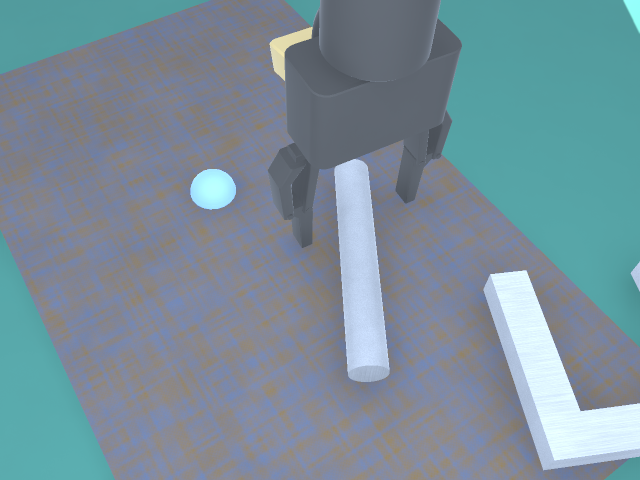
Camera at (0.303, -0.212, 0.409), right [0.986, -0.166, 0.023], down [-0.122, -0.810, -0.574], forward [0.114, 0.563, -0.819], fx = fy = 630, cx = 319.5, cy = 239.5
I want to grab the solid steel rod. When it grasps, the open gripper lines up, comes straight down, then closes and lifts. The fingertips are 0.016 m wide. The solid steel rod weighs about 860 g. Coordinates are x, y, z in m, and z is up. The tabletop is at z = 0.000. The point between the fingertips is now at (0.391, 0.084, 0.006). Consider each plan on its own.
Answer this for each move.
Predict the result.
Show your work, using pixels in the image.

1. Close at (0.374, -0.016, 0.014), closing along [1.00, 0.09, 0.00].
Open fingertips: (301, 338) and (418, 311)
Their height above the table: 0.014 m
Way in: clear.
The fingers overlap it by 0.014 m from their tips.
Width at the pads: 0.032 m
Once gripped, the pads press on it about 15° from head-on.
Weight: about 860 g
Center of mass: (359, 261), 0.052 m horizontally from the middle of where it's gripped
That's more twist than the pads can resist.
Answer: It swings in the fingers, since they grip too far from its center of mass.

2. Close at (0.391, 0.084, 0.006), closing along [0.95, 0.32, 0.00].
Open fingertips: (307, 236) and (400, 197)
Their height above the table: 0.006 m
Way in: clear.
The fingers overlap it by 0.022 m from their tips.
Width at the pads: 0.038 m
Once gripped, the pads press on it about 25° from head-on.
Weight: about 860 g
Center of mass: (359, 261), 0.048 m horizontally from the middle of where it's gripped
That's more twist than the pads can resist.
Answer: It swings in the fingers, since they grip too far from its center of mass.

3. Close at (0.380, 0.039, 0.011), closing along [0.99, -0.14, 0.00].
Open fingertips: (296, 261) and (410, 260)
Their height above the table: 0.011 m
Way in: clear.
The fingers overlap it by 0.017 m from their tips.
Width at the pads: 0.027 m
Once gripped, the pads press on it head-on.
Weight: about 860 g
Center of mass: (359, 261), 0.002 m horizontally from the middle of where it's gripped
The pads can hold that.
Answer: It's held firmly, and lifts cleanly.

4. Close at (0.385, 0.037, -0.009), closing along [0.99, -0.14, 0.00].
Open fingertips: (303, 276) and (413, 274)
Their height above the table: -0.009 m
Way in: a finger hits the table at (425, 260).
Answer: A finger hits the table on the way in.

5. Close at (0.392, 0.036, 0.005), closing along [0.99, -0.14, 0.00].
Open fingertips: (311, 266) and (424, 265)
Their height above the table: 0.005 m
Way in: clear.
The fingers overlap it by 0.023 m from their tips.
Width at the pads: 0.027 m
Once gripped, the pads press on it head-on.
Weight: about 860 g
Center of mass: (359, 261), 0.001 m horizontally from the middle of where it's gripped
The pads can hold that.
Answer: It's held firmly, and lifts cleanly.
